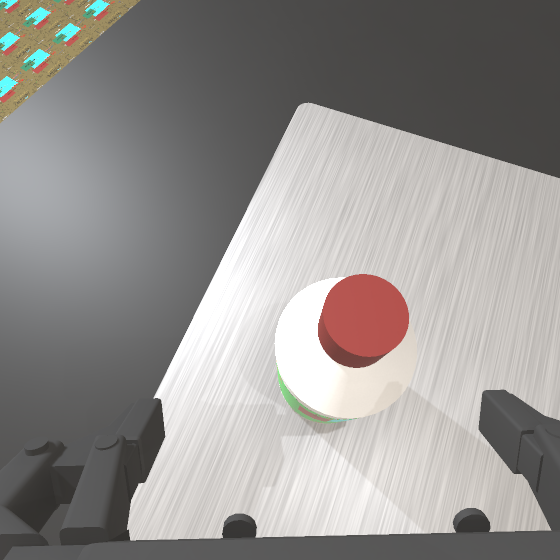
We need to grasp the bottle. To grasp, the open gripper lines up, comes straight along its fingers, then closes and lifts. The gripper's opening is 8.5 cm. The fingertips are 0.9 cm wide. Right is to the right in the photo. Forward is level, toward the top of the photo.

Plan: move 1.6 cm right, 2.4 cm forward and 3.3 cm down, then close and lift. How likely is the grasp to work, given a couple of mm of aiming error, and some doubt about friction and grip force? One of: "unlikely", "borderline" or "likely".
likely
